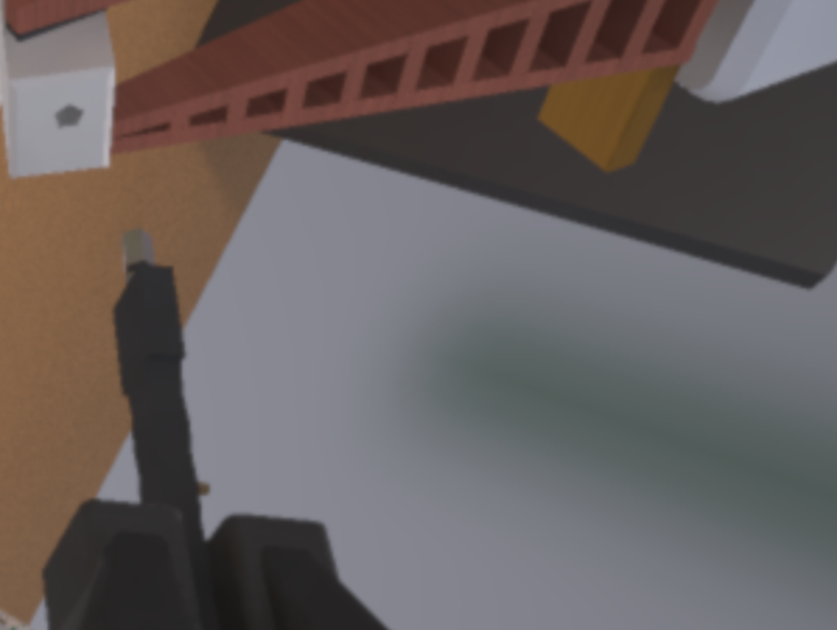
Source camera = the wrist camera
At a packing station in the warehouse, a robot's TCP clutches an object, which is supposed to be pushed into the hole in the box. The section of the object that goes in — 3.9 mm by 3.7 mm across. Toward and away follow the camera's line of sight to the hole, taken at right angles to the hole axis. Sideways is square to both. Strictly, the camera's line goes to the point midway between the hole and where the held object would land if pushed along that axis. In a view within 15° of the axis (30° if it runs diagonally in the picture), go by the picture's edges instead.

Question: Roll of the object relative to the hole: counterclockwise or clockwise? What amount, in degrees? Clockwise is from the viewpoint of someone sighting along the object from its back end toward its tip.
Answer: Can't tell exactly from this view: somewhere between 34 deg clockwise and 2 deg clockwise. A closer look or another angle would help.
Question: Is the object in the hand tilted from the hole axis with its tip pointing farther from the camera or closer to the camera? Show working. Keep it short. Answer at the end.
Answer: Tip at (134, 236)
30 mm back along its center line: (158, 418)
If it were straight, that would be at (166, 405)
The difference has a component of 12.1 px farther from the camera
At about 4.92 px/mm, that's 12.1 / 4.92 = 2.5 mm
Its back end leans asin(2.5 / 30) = 5° that way, so its tip points closer to the camera
Answer: Closer
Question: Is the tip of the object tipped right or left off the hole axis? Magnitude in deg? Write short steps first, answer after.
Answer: Tip at (134, 236)
30 mm back along its center line: (158, 418)
If it were straight, that would be at (166, 405)
The difference has a component of 9.8 px left
At about 8.8 px/mm, that's 9.8 / 8.8 = 1.1 mm
Its back end leans asin(1.1 / 30) = 2° that way, so its tip points right
Answer: 2 deg right
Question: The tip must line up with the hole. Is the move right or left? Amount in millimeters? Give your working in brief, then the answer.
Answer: Tip at (134, 236), hole at (68, 116)
Gap along the axis ≈ 26.3 mm
Pushed straight in, it lands at (112, 114)
Its miss has a component of 43.4 px right
Scale that way ≈ 7.23 px/mm
Offset = 43.4 / 7.23 = 6.0 mm
Answer: 6.0 mm left
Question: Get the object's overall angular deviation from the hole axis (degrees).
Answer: 5
